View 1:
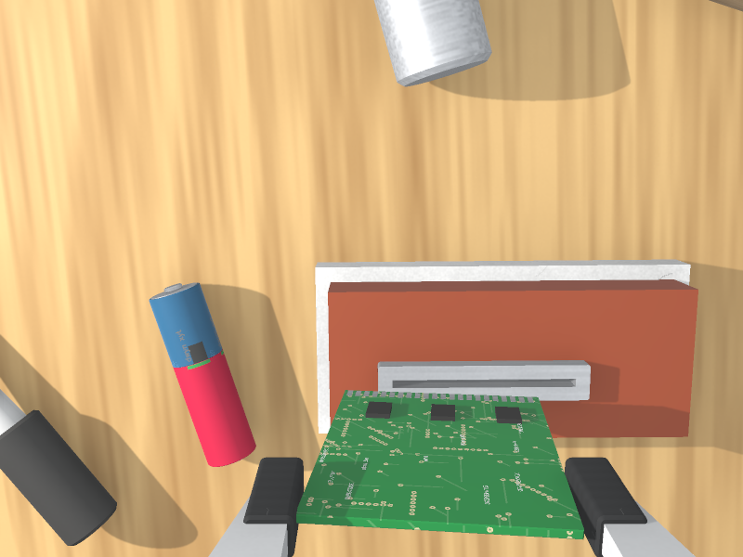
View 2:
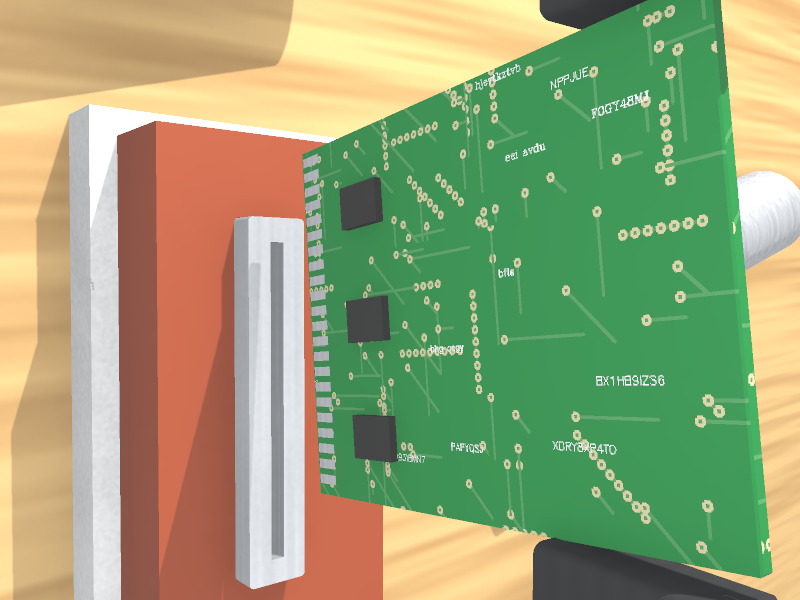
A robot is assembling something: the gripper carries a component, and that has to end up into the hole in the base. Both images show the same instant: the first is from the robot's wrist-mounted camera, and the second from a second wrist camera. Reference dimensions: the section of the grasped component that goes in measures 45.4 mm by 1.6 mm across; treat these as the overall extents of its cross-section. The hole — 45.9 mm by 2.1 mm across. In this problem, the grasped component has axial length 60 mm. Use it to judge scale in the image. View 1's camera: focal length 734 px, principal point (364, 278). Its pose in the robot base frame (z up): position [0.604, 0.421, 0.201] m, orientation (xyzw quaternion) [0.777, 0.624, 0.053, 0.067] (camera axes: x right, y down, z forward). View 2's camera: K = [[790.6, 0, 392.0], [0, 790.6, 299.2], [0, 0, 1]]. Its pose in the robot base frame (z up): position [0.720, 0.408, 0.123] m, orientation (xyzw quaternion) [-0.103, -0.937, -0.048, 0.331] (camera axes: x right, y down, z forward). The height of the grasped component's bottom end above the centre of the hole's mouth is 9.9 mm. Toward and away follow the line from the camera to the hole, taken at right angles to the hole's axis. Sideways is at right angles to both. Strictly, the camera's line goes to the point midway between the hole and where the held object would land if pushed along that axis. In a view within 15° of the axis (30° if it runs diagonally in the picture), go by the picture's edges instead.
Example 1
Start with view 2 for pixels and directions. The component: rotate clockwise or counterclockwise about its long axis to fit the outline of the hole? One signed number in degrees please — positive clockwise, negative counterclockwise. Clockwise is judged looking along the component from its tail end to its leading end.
0

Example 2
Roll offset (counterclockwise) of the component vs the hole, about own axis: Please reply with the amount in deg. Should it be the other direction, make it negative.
0

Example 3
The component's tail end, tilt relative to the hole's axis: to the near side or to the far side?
near side

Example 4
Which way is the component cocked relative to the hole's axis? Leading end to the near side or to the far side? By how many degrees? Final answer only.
far side, 2°

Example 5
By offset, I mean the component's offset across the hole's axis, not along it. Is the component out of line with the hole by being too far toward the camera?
Yes

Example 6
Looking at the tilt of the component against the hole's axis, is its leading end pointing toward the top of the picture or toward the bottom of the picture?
down

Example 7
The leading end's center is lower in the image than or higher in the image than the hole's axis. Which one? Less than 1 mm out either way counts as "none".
higher

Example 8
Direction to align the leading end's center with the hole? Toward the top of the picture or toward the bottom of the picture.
down

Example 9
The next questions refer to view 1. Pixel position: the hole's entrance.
(484, 383)

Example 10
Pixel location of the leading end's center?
(440, 396)

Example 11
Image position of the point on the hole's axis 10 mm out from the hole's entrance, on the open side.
(490, 396)

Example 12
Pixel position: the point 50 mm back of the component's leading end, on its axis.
(437, 497)

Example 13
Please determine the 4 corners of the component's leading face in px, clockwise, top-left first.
(346, 389), (536, 396), (536, 403), (346, 396)

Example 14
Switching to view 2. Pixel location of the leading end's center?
(315, 321)

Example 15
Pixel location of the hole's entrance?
(277, 401)

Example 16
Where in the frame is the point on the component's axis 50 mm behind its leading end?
(631, 282)

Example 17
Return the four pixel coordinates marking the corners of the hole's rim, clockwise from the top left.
(270, 241), (283, 242), (284, 556), (271, 560)

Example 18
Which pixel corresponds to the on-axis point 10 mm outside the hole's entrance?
(315, 410)

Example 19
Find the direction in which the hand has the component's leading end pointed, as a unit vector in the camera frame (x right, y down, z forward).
[-0.61, 0.09, 0.79]

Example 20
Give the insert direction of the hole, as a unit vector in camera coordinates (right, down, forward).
[-0.63, -0.02, 0.78]

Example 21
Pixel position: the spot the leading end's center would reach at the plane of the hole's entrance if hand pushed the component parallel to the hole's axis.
(277, 318)

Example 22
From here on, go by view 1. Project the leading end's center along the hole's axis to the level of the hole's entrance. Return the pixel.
(436, 383)
